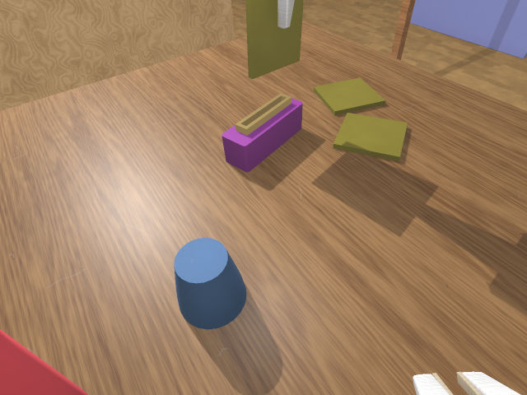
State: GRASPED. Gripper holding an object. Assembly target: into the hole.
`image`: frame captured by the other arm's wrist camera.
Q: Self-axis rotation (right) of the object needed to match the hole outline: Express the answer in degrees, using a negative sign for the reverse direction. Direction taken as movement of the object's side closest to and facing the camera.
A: +7

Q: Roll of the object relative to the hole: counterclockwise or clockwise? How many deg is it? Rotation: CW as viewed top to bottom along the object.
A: clockwise, 7°

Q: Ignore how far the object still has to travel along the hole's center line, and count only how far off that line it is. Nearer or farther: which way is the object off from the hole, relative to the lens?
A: Farther
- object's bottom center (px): (275, 68)
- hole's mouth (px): (264, 110)
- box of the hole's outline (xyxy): [240, 95, 286, 126]
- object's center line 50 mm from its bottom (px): (276, 4)
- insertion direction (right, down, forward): [0.05, 0.70, 0.71]
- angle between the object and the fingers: 4°
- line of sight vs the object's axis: 68°
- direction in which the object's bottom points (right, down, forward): [0.01, 0.74, 0.68]
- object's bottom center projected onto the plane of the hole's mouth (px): (275, 101)
